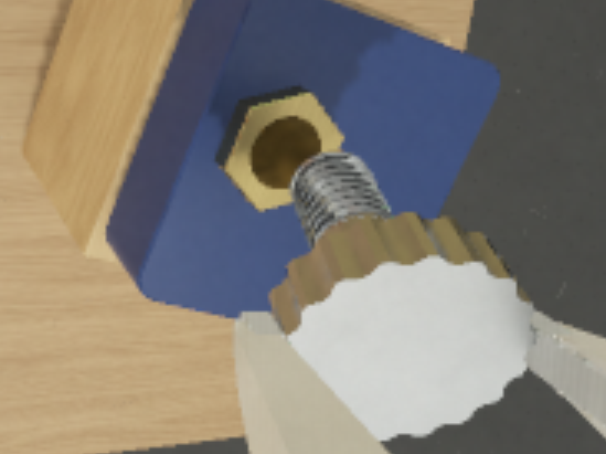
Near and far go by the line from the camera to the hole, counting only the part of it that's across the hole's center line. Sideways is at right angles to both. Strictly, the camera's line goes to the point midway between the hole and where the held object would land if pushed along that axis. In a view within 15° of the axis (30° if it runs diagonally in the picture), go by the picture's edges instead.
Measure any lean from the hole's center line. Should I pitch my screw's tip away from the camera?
No.
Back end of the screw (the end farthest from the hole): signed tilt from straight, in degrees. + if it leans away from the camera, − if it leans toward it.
-4.2°
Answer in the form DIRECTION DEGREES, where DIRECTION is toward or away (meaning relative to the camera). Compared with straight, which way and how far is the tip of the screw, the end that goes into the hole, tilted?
away 4.2
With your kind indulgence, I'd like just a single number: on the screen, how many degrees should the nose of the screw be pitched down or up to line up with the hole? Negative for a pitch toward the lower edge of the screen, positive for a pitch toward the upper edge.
-18.7°
